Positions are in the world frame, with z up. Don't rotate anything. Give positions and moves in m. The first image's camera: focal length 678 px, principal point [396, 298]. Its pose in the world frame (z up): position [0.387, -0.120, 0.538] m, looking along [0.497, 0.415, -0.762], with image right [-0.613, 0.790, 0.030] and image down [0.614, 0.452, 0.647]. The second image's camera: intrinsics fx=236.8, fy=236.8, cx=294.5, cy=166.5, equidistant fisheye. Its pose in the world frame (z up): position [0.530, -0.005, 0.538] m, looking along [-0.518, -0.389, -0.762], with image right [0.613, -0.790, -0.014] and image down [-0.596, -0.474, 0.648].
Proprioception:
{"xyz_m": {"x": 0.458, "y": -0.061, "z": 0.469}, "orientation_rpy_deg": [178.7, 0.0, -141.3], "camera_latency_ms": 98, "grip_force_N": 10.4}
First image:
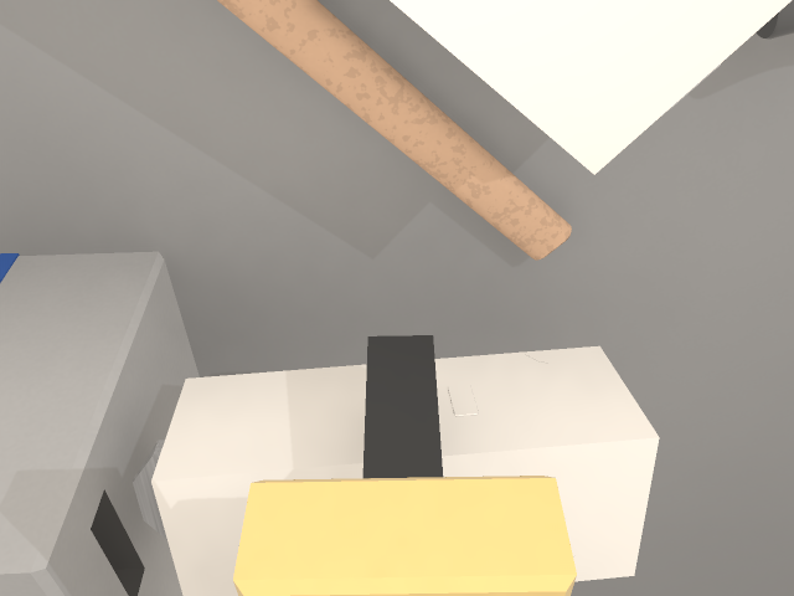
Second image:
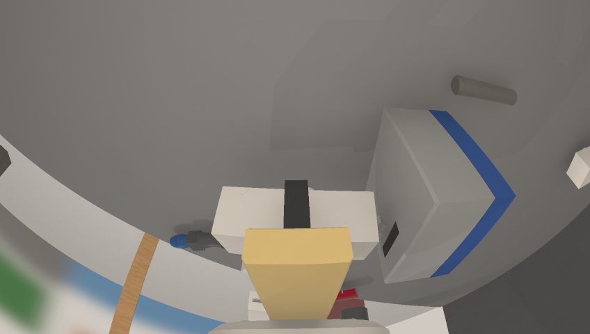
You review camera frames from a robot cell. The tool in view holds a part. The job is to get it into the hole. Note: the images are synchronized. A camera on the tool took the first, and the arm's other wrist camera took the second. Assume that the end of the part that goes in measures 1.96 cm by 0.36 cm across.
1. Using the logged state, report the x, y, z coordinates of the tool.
{"x": 0.458, "y": -0.061, "z": 0.469}
